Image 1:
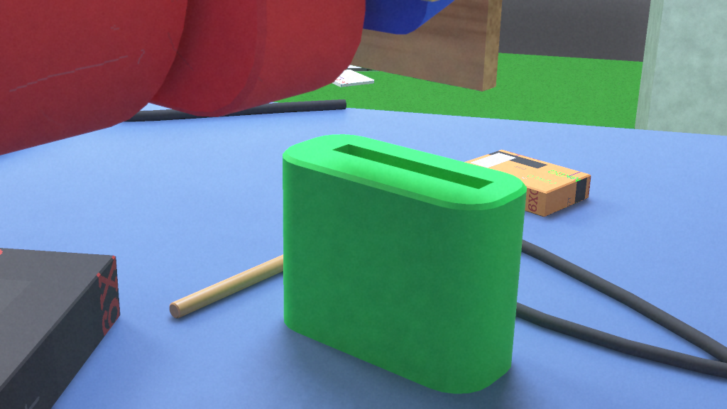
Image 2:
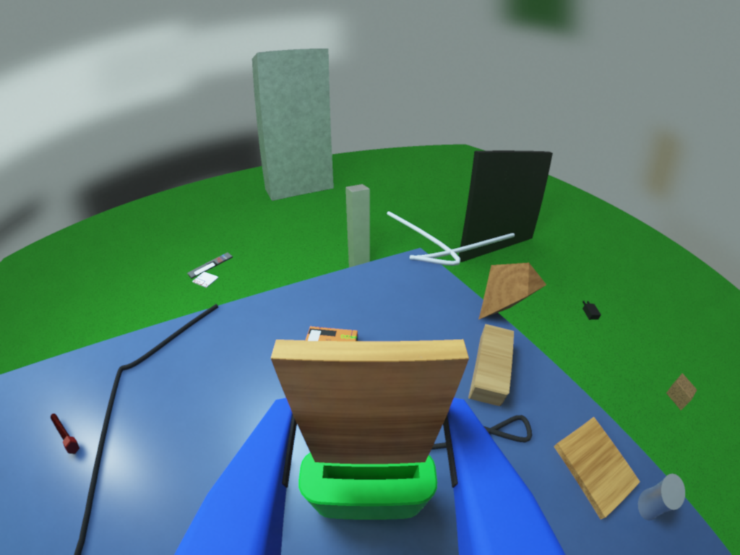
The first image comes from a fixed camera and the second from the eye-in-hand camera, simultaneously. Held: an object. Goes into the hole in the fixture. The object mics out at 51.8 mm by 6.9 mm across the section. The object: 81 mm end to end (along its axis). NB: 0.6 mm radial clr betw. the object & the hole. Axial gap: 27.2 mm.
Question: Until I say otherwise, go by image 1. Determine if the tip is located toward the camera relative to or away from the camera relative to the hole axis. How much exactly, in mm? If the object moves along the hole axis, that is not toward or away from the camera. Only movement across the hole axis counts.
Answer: Away, 0.1 mm
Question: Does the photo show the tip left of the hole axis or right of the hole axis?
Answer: Left
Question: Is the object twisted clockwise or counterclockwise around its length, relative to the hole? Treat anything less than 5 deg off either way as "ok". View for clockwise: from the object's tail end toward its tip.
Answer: ok
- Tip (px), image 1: [411, 74]
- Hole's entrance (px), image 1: [409, 165]
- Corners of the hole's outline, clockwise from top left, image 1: [331, 149], [348, 143], [494, 181], [478, 189]
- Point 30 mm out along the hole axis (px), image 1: [413, 64]
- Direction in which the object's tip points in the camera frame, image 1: [-0.02, 0.93, 0.36]
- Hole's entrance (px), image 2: [371, 473]
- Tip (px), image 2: [370, 457]
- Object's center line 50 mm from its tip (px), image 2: [369, 409]
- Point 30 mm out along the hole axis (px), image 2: [371, 455]
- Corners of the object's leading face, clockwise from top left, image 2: [316, 449], [423, 449], [425, 462], [314, 462]
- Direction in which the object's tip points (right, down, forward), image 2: [0.00, 0.81, 0.59]
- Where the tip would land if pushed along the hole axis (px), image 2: [370, 473]
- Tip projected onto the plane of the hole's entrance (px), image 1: [407, 165]
